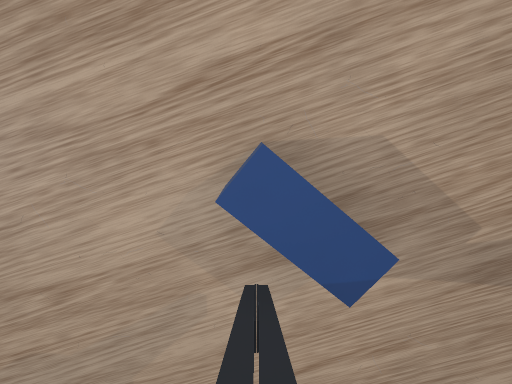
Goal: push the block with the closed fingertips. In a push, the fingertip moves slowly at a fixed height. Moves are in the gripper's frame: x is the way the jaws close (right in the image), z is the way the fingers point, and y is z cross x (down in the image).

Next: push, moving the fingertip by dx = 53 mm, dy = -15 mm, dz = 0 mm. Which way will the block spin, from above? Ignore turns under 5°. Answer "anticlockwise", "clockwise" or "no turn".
anticlockwise
